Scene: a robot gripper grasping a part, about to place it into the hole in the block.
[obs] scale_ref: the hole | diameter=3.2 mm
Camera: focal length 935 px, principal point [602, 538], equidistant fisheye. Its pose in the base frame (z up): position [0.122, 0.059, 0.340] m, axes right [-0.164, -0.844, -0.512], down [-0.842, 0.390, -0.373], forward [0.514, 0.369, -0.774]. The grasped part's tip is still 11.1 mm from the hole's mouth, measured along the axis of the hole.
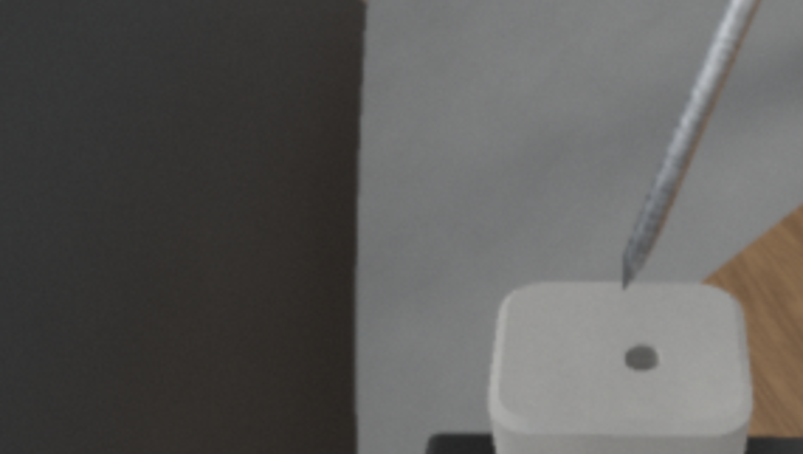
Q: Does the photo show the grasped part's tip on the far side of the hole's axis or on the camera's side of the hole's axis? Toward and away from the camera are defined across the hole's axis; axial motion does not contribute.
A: Camera's side

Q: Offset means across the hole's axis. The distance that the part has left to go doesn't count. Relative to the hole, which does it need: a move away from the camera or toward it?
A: away

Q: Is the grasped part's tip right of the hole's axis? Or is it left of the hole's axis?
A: Left

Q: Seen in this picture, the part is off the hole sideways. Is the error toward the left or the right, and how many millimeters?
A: Toward the left, 1.7 mm

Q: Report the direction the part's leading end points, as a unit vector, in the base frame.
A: [-0.05, 0.75, -0.66]

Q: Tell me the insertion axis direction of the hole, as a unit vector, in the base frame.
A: [0.00, 0.51, -0.86]

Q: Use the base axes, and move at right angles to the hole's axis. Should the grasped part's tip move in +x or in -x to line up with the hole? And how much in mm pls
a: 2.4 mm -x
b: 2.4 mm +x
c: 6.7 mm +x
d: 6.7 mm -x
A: b

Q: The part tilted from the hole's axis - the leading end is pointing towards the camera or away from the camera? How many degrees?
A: Towards, 6.7°

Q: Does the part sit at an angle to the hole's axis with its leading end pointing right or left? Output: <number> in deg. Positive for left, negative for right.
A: +17.2
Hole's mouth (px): [642, 356]
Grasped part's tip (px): [623, 288]
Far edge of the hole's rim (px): [642, 343]
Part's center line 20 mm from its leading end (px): [713, 72]
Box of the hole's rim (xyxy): [624, 343, 659, 369]
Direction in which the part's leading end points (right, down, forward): [-0.29, 0.58, 0.76]
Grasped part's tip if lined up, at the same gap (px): [645, 266]
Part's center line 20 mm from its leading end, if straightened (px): [625, 73]
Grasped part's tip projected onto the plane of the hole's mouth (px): [622, 379]
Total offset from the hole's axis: 3.3 mm
